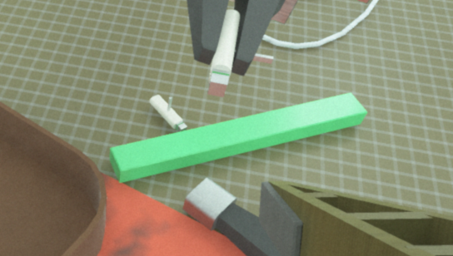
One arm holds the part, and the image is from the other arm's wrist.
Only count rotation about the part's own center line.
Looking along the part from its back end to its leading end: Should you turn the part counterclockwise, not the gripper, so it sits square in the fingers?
Yes
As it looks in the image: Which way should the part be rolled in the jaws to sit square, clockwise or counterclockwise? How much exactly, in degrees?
9 degrees clockwise
